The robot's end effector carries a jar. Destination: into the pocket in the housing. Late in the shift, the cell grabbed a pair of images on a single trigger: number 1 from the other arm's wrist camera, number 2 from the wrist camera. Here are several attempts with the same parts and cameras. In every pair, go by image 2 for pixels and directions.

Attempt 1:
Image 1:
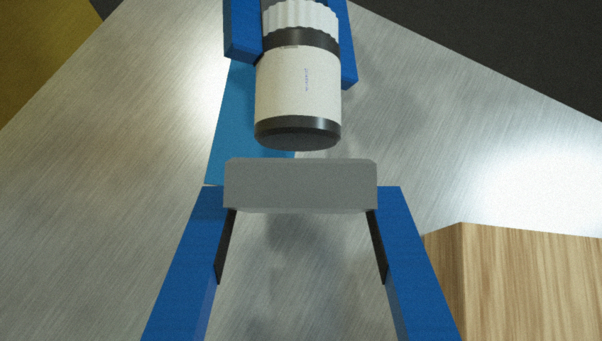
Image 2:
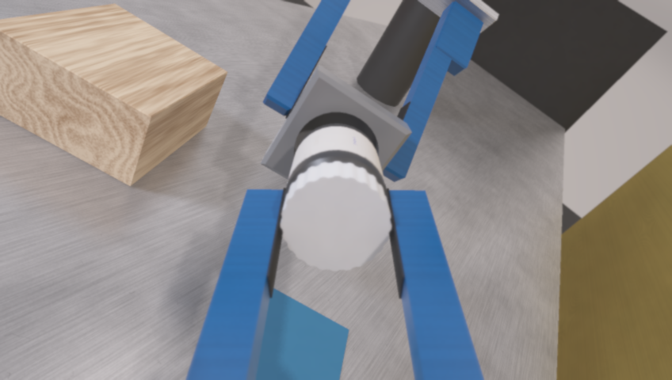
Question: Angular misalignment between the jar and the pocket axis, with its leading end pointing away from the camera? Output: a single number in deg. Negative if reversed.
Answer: 0

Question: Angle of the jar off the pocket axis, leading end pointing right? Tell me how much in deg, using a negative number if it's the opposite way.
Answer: 0

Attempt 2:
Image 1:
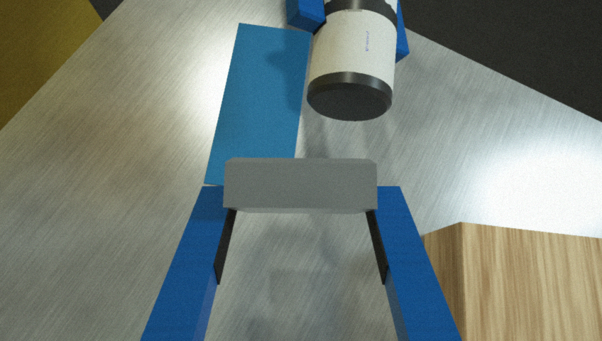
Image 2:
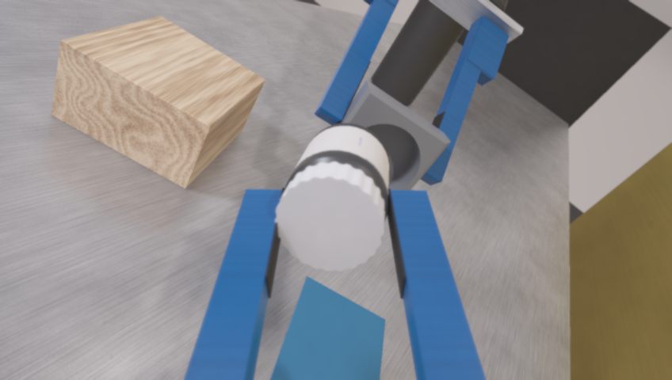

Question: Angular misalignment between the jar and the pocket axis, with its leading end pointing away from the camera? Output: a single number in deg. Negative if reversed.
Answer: 2

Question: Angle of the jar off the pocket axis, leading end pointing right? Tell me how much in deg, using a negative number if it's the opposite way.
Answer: 7

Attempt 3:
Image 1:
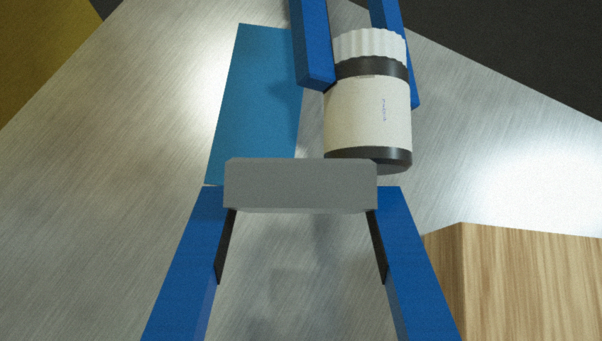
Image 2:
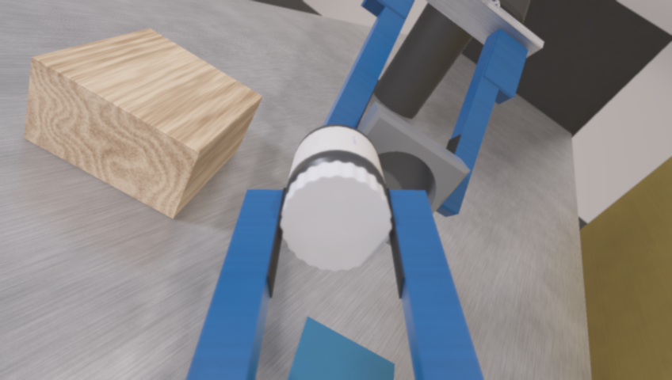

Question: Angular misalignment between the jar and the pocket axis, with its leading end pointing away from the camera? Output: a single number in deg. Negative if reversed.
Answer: 0

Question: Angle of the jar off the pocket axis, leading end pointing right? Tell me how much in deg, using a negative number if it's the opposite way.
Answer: 0

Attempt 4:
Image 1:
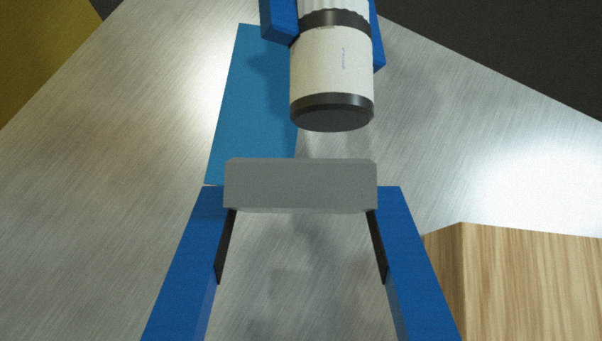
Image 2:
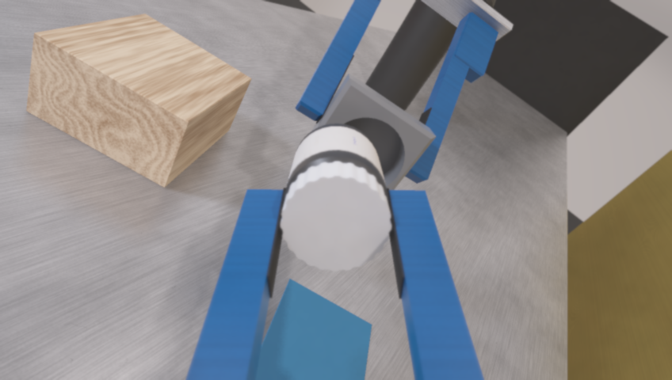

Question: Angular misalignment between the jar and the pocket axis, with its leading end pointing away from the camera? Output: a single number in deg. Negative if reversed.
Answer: -1

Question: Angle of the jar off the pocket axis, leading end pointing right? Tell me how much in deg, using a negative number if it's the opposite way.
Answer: 0

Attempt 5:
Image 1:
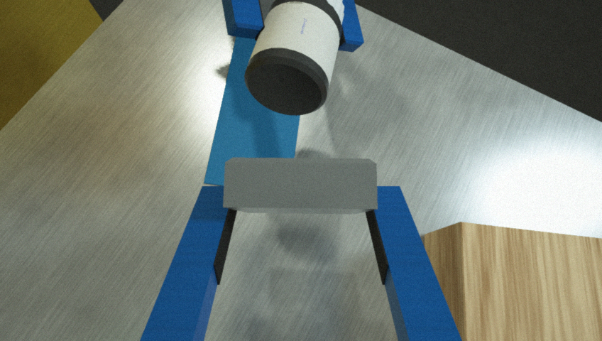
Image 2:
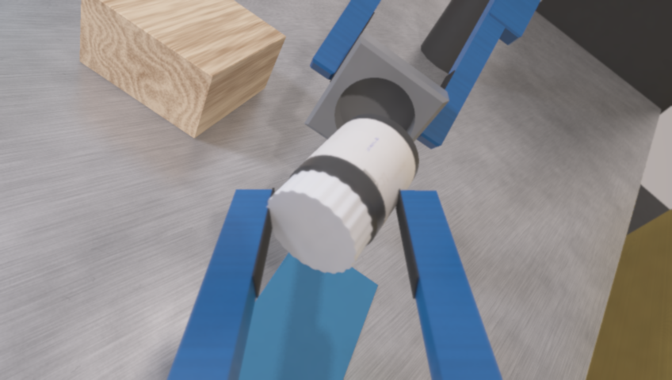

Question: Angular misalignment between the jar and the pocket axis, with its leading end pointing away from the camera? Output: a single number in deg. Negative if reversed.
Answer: -12

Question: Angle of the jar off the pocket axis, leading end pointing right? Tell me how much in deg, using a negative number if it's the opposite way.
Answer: 18
